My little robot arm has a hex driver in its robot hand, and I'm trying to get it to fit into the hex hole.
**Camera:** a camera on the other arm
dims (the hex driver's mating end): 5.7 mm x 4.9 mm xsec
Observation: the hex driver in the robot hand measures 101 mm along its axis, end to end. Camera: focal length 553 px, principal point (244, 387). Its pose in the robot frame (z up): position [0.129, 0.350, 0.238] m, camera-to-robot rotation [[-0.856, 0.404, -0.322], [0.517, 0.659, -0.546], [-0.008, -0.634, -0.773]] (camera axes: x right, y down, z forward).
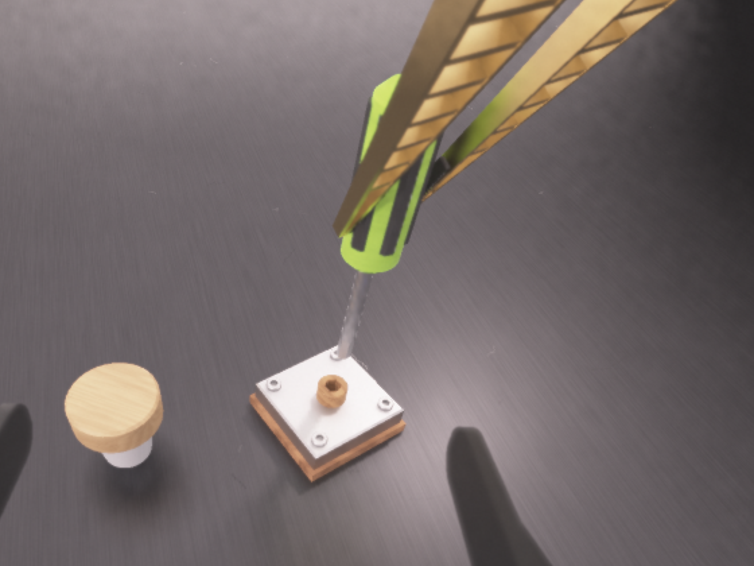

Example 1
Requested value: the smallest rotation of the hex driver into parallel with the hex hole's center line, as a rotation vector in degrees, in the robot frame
[3, 1, 0]
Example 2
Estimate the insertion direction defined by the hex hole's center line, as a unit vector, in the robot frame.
[0.00, 0.00, -1.00]
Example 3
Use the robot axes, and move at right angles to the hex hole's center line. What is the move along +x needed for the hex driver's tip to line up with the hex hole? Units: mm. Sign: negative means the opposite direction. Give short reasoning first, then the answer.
Move right ≈ -1.7 mm, along [-0.71, 0.71, 0.00]
Move farther from the camera ≈ -7.2 mm, along [-0.71, -0.71, 0.00]
x: -1.7 × -0.71 + -7.2 × -0.71 = 6.3 mm
Answer: 6.3
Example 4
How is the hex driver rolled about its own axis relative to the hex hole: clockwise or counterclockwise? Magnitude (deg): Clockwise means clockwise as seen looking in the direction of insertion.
Unclear from this view: somewhere between 46° clockwise and 16° clockwise. I'd look again from closer, or from another side.
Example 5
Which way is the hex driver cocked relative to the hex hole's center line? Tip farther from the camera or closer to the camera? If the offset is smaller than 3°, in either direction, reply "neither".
neither
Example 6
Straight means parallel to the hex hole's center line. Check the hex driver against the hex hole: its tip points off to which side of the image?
Left
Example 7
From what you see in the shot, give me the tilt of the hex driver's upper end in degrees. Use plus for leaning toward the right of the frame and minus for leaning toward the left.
3°
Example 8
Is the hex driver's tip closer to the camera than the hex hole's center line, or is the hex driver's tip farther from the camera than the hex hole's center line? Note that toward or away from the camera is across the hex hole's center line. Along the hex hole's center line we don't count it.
Farther
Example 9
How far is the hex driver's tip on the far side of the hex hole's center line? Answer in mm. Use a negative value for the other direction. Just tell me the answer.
7.2
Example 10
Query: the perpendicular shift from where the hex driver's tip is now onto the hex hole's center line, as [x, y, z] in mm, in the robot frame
[6.3, 3.9, 0.0]
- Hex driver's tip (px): (343, 354)
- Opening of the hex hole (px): (333, 385)
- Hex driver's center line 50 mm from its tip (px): (370, 251)
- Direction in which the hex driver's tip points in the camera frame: [-0.03, 0.61, 0.79]
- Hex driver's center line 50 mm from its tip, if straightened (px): (363, 248)
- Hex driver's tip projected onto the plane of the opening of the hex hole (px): (339, 372)
